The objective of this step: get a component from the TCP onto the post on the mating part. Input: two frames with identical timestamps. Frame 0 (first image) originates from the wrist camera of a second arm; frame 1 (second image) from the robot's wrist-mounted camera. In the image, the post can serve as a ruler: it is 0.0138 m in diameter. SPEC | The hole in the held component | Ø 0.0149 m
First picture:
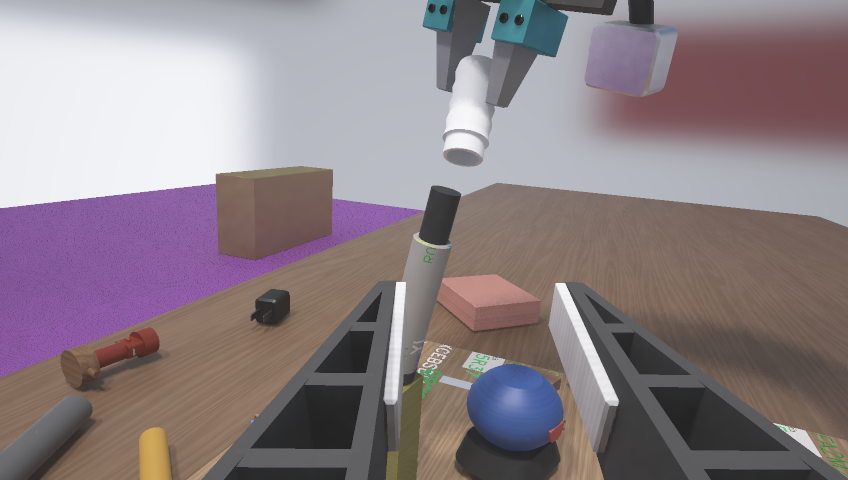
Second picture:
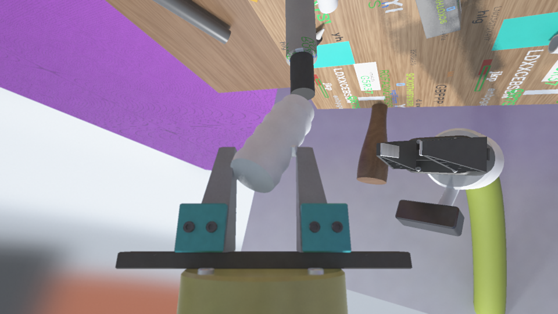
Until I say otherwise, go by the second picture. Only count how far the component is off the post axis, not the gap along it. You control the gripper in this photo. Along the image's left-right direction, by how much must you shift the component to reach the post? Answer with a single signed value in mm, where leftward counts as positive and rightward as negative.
-3 mm

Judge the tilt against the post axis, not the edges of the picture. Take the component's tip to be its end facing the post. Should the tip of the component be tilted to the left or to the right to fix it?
The tip should be tilted to the left.

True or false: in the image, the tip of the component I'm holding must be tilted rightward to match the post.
False

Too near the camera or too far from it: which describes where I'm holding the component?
Too near the camera.

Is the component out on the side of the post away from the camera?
No

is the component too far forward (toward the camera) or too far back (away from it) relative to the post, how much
too far forward, 9 mm

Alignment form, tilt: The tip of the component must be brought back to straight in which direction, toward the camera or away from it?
The tip must be brought back 26° toward the camera.
